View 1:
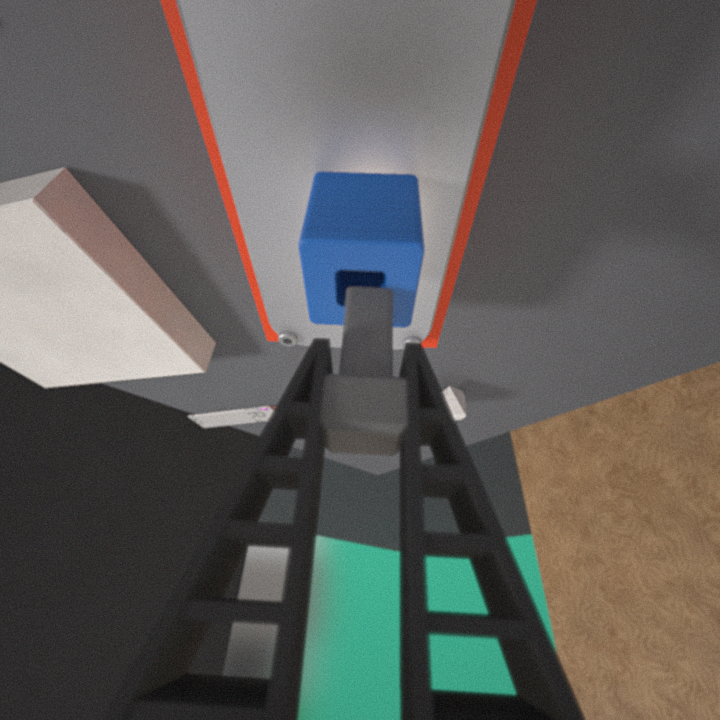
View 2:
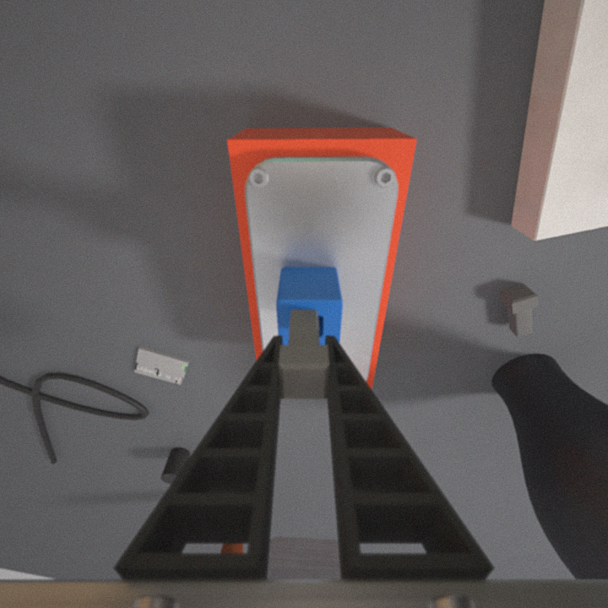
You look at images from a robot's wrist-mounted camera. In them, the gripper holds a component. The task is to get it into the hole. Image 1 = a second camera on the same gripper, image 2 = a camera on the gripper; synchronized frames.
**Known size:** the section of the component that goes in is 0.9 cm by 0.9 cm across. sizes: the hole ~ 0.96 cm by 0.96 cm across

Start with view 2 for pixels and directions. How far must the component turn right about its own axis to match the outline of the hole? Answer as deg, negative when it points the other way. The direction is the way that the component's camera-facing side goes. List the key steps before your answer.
Across its leading end, its midline runs from [290, 320] to [317, 320]
Matched to the hole, that would run from [290, 320] to [317, 320]
So it's rolled about 0°
=> 0

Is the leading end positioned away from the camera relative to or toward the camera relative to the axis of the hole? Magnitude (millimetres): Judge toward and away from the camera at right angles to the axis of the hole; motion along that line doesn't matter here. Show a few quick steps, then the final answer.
View 2: leading end at [304, 320], hole at [309, 326]
View 1: leading end at [369, 303], hole at [360, 290]
Let g be the gap along the axis, d the offset away from view 2's camera, and s the offset to the right in view 2
s ≈ -1.8 mm
In view 2 it looks -2.1 mm out along the axis: 0.63 g + 0.78 d + 0.01 s = -2.1
In view 1 it looks 2.5 mm out along the axis: 0.69 g - 0.73 d + 0.03 s = 2.5
Solving: g = 0.5 mm, d = -3.1 mm
=> Toward, 3.1 mm

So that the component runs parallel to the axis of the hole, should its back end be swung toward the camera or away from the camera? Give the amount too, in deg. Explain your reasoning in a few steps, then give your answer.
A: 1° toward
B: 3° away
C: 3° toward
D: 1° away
Leading end at [304, 320]
20 mm back along its center line: [304, 360]
If it were straight, that would be at [303, 363]
The difference has a component of 3.1 px toward the camera
At about 2.52 px/mm, that's 3.1 / 2.52 = 1.2 mm
Its back end leans asin(1.2 / 20) = 3° that way, so its leading end points away from the camera
=> B

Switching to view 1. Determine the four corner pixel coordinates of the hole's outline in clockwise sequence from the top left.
[334, 269], [387, 271], [383, 308], [337, 306]

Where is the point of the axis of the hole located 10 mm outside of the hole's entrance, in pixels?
[358, 329]

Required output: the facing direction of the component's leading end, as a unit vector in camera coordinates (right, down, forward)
[0.05, -0.84, 0.53]

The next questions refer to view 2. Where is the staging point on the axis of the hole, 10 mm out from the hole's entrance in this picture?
[309, 346]

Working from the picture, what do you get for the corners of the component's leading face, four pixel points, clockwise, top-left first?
[290, 309], [317, 309], [317, 331], [290, 331]

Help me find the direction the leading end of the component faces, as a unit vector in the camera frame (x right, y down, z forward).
[0.00, -0.52, 0.85]

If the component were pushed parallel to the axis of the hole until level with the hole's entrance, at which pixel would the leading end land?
[304, 319]

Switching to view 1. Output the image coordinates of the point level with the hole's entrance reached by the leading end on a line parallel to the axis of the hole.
[369, 301]
